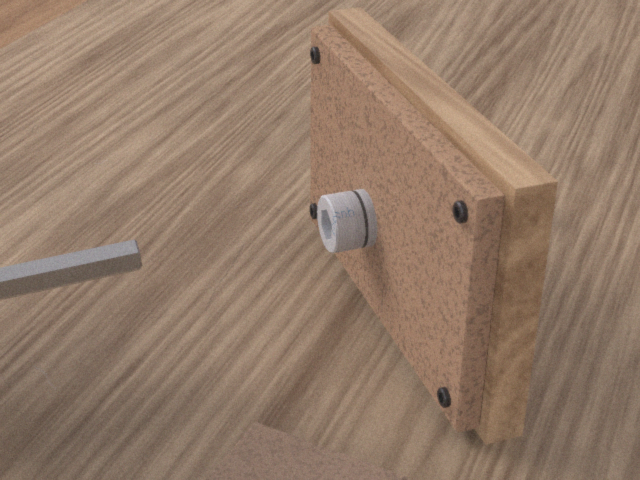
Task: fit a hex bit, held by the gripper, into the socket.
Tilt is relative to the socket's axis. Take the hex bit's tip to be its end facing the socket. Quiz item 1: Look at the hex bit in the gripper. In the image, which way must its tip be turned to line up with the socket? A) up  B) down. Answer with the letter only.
B

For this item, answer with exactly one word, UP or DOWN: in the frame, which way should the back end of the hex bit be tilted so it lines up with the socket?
UP

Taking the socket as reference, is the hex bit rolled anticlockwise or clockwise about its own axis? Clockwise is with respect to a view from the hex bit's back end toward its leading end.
anticlockwise

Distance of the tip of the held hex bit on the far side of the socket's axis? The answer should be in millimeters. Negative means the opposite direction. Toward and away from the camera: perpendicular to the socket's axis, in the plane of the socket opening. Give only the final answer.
1.2

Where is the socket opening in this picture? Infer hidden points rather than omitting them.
(326, 224)

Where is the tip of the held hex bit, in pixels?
(139, 254)

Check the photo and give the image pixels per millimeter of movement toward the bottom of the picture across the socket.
4.2

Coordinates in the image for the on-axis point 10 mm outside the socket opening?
(286, 231)

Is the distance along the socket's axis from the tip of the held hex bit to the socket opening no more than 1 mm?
no

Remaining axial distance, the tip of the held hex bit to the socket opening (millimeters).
44.3 mm

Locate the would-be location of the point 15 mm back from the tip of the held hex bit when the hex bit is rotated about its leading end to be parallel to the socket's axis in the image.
(71, 266)

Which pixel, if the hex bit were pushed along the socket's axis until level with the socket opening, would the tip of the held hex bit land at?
(324, 222)
